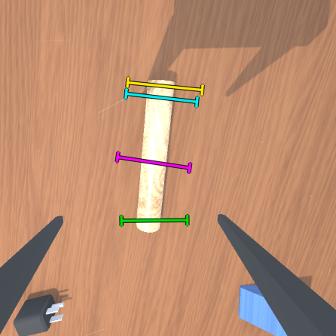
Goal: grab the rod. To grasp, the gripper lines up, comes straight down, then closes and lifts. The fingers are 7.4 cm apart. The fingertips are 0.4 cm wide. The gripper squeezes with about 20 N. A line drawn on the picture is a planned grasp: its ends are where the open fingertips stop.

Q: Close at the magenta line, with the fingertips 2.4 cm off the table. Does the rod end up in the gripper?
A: No.
